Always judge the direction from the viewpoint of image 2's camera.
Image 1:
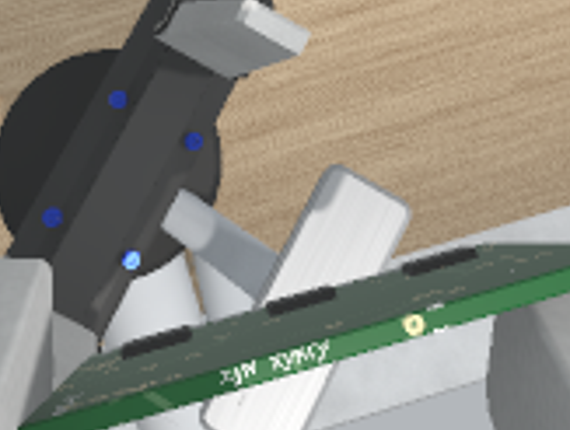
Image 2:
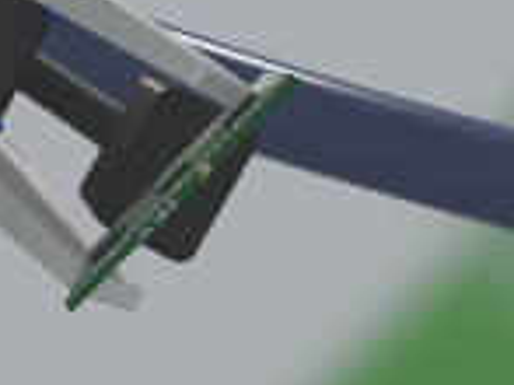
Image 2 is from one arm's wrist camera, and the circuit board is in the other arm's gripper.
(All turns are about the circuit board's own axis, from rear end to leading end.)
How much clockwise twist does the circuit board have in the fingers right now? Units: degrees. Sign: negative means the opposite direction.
16
